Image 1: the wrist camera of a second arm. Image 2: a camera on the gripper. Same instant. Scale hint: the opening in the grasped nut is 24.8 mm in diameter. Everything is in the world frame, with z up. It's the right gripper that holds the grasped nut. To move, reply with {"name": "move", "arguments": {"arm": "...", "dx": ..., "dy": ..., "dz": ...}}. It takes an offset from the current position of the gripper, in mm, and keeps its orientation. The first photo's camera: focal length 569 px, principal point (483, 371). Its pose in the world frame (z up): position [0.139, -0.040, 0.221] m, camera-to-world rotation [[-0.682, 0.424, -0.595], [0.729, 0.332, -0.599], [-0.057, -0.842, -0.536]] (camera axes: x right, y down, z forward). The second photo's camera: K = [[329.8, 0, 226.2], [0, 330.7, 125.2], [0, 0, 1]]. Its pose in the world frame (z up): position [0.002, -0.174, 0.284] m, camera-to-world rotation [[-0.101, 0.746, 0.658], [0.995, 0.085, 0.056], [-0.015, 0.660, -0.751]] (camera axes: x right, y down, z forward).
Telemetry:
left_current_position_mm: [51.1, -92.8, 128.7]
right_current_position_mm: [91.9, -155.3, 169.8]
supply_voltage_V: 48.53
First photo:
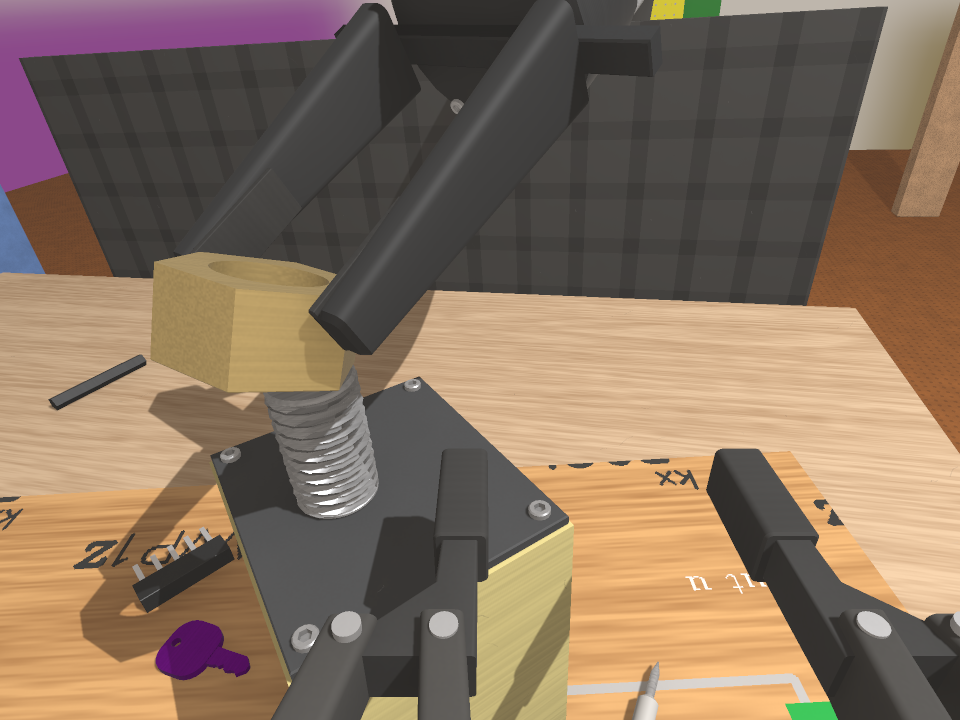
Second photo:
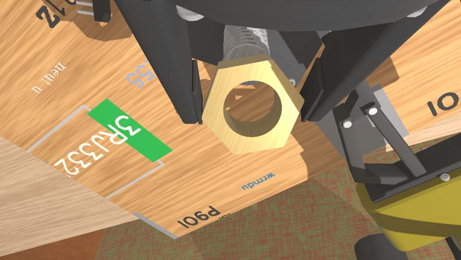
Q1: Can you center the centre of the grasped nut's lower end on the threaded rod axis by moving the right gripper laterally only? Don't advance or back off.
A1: {"name": "move", "arguments": {"arm": "right", "dx": -10.9, "dy": -2.0, "dz": 0.0}}

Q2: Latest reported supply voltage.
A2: 48.53 V

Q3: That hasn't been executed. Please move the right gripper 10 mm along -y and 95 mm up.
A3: {"name": "move", "arguments": {"arm": "right", "dx": 0.0, "dy": -10.0, "dz": 95.0}}
